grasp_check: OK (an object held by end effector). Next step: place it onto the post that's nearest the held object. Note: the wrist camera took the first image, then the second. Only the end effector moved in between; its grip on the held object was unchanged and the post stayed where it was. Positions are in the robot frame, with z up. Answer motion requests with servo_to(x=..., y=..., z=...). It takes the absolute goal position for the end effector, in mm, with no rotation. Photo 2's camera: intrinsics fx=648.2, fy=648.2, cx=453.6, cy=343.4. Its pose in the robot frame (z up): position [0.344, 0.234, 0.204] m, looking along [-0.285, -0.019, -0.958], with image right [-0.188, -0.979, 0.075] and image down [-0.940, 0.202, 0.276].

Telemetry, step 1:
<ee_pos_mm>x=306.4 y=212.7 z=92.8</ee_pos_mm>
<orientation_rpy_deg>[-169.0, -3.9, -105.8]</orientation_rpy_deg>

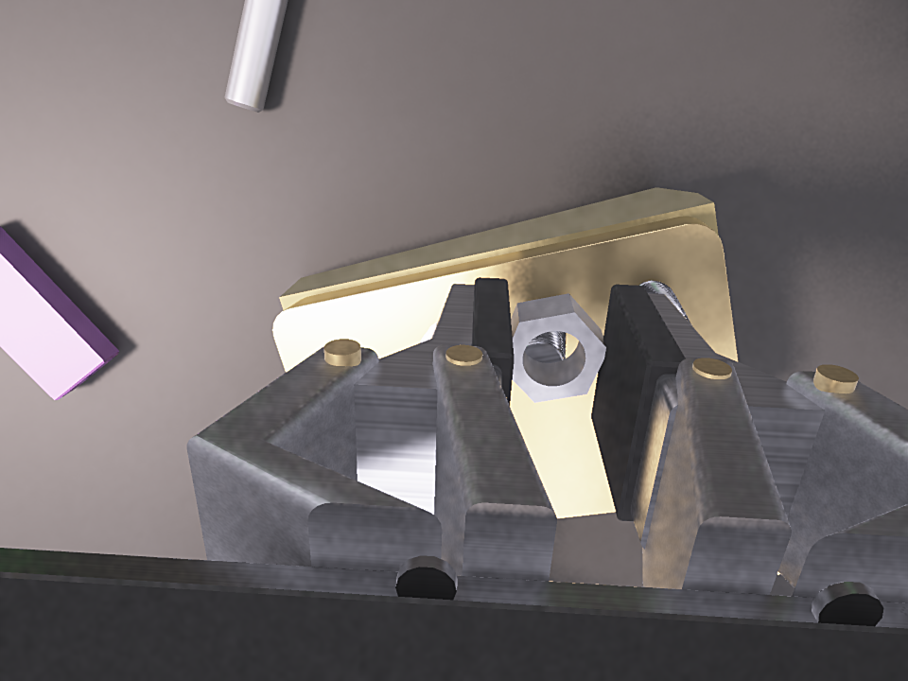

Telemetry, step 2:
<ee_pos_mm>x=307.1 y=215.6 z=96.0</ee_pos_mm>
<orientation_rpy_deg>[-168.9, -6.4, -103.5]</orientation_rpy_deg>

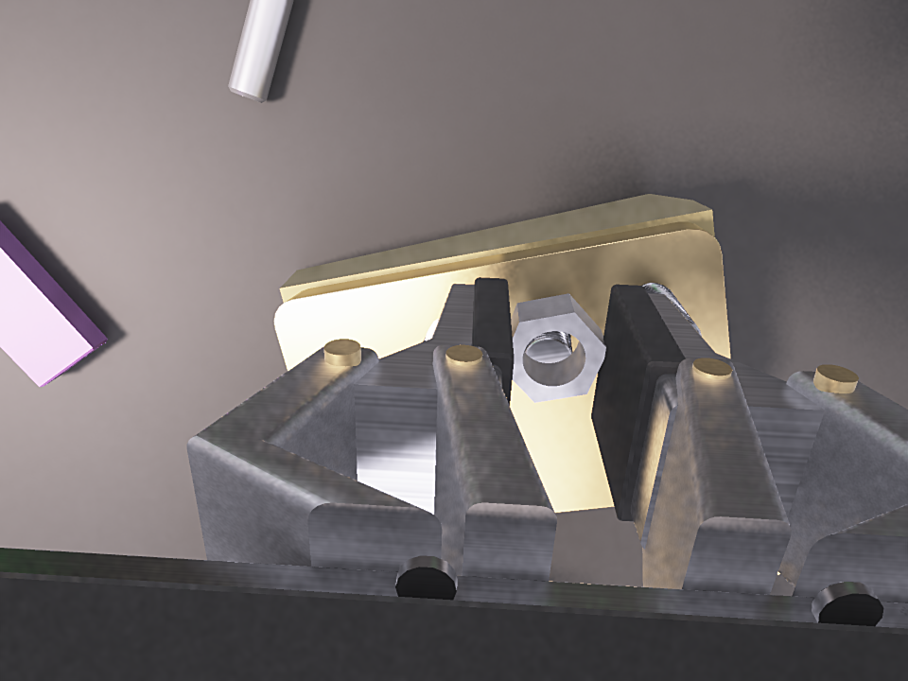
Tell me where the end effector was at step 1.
x=306.4 y=212.7 z=92.8
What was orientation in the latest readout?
[-168.9, -6.4, -103.5]
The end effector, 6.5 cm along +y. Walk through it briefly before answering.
Now at x=307.1 y=215.6 z=96.0
Move by x=0.0 y=65.0 z=0.0
x: 307.1 + 0.0 = 307.1
y: 215.6 + 65.0 = 280.6
z: 96.0 + 0.0 = 96.0
Answer: servo_to(x=307.1, y=280.6, z=96.0)
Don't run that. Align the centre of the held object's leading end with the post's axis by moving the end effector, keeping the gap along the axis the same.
servo_to(x=300.2, y=216.9, z=95.7)
